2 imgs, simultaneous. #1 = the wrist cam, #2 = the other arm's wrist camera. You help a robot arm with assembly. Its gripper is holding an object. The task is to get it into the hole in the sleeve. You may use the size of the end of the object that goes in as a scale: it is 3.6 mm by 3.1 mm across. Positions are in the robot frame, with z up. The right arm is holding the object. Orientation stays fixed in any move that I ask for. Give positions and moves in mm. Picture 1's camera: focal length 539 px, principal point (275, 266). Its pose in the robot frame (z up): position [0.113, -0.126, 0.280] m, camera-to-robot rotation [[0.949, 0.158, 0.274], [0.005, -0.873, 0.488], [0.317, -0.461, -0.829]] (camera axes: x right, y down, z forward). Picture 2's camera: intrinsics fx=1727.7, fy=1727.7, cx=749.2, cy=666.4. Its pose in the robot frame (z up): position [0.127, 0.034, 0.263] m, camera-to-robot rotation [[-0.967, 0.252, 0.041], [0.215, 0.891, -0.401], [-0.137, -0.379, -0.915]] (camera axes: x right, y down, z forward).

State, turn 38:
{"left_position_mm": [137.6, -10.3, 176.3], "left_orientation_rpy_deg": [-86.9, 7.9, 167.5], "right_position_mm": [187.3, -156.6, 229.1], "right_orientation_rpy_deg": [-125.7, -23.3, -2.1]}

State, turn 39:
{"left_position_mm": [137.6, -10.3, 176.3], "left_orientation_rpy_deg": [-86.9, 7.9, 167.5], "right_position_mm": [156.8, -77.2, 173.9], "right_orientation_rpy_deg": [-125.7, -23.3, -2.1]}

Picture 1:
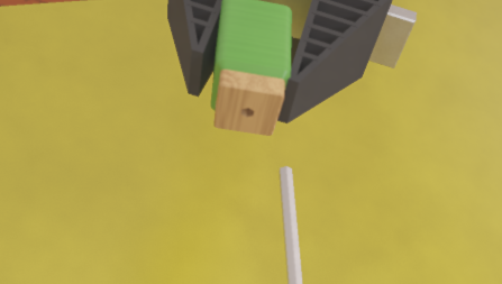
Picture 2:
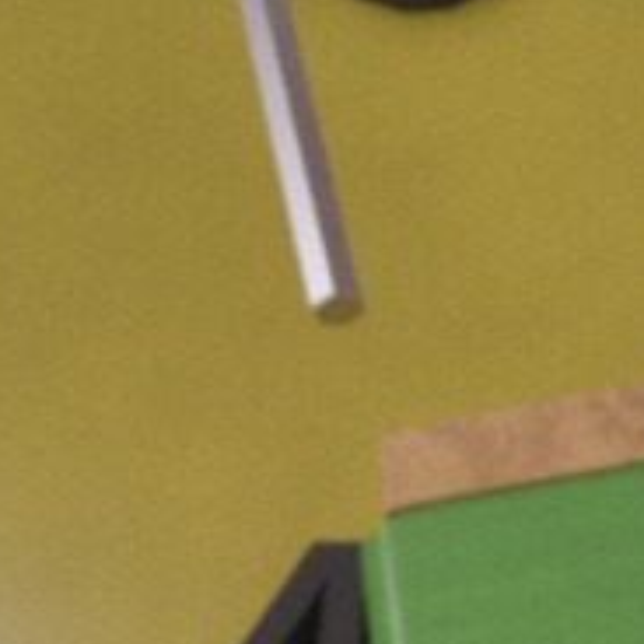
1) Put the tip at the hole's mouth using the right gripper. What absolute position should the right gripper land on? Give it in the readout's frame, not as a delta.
[146.0, -60.4, 174.1]
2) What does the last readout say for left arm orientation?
[-86.9, 7.9, 167.5]
